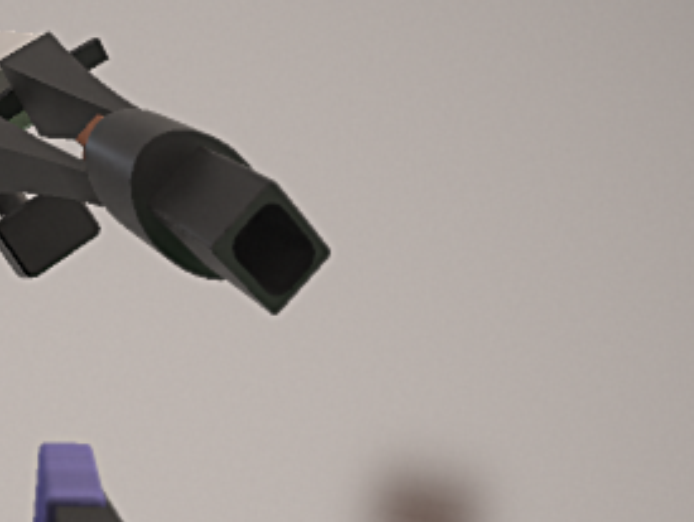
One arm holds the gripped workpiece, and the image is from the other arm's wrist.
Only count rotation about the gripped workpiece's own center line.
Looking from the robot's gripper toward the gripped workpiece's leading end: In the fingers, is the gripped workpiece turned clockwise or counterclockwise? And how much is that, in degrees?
Clockwise, 19 degrees
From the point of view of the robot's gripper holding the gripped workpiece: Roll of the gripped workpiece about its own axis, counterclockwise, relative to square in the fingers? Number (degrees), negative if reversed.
-19
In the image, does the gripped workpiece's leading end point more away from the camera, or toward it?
Toward
